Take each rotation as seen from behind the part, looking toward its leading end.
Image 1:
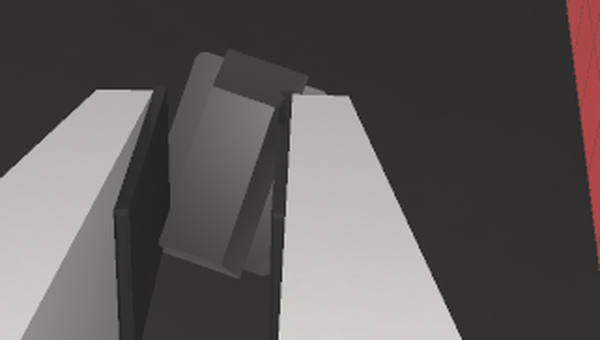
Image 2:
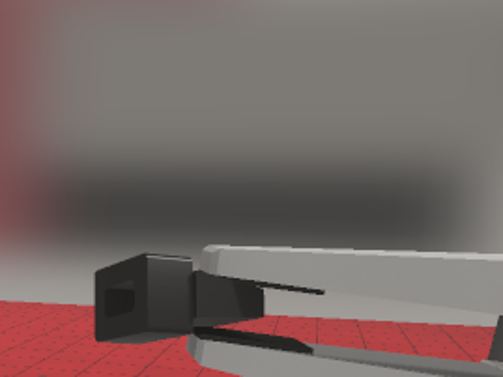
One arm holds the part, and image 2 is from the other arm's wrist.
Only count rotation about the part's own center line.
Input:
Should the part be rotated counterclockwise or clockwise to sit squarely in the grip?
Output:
counterclockwise
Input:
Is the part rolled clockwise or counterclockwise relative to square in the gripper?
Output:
clockwise
